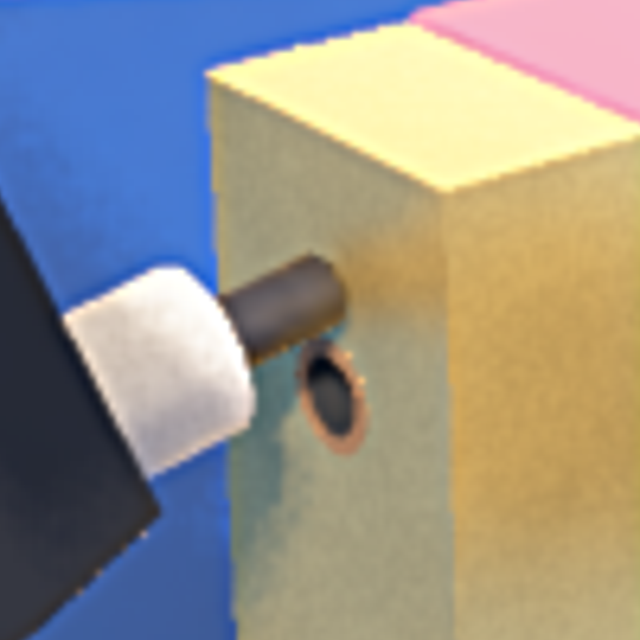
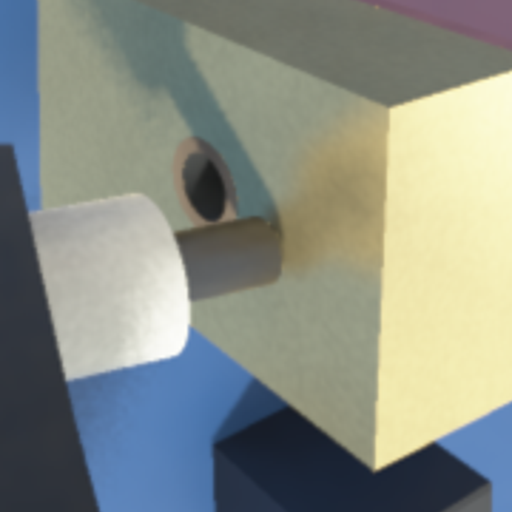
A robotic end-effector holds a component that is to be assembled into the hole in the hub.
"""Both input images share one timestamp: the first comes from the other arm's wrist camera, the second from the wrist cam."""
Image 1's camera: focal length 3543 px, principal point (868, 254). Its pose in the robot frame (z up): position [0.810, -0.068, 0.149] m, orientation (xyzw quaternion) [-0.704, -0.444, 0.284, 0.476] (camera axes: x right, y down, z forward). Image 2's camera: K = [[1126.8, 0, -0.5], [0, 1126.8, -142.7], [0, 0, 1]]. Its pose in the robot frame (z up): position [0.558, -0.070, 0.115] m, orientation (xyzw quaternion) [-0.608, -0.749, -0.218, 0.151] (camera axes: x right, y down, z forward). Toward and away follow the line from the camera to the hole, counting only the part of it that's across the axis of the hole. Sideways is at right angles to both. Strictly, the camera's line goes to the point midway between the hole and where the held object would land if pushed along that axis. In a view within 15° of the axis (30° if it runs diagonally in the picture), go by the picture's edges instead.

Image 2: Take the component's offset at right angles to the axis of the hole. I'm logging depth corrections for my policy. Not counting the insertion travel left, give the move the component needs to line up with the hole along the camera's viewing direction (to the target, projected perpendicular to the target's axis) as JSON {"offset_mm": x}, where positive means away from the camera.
{"offset_mm": 7}
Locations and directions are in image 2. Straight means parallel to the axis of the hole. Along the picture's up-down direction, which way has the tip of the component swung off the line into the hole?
Downward
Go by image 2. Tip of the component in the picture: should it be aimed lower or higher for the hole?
higher
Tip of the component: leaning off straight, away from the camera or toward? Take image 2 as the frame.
Toward
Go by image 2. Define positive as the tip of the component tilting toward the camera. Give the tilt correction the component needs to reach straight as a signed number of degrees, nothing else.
-8
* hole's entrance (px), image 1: (331, 395)
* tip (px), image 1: (331, 284)
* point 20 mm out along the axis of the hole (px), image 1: (86, 474)
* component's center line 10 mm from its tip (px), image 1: (212, 343)
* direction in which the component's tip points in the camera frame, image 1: [0.74, -0.41, 0.54]
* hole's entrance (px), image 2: (204, 186)
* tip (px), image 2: (271, 248)
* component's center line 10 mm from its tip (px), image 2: (163, 270)
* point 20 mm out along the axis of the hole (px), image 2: (11, 246)
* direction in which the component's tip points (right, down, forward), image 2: [0.95, -0.07, 0.32]
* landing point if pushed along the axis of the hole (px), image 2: (276, 246)
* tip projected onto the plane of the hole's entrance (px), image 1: (337, 282)
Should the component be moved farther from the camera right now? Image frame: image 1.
Yes
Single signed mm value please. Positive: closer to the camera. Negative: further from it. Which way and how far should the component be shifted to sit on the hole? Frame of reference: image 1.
-6
